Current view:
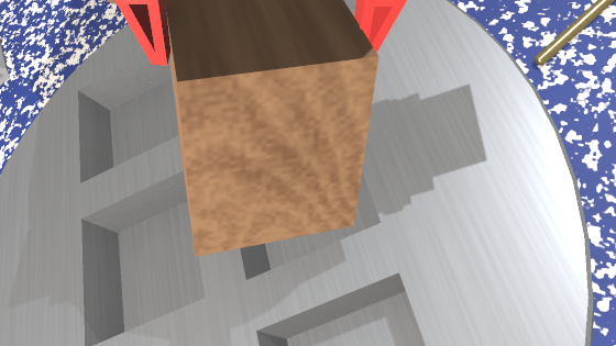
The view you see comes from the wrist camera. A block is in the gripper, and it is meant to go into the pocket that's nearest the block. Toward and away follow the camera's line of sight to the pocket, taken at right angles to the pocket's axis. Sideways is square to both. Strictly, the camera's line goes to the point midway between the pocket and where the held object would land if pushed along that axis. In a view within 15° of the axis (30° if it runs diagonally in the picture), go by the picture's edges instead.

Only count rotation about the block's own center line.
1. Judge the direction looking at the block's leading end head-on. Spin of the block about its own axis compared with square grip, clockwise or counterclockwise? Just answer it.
clockwise
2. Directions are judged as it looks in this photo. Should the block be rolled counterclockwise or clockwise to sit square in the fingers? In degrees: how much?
clockwise, 12 degrees
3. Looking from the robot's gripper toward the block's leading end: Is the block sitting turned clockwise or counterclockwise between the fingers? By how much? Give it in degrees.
counterclockwise, 12 degrees
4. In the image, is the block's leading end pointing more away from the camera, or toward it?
away
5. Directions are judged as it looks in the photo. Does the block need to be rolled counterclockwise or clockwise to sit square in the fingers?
clockwise
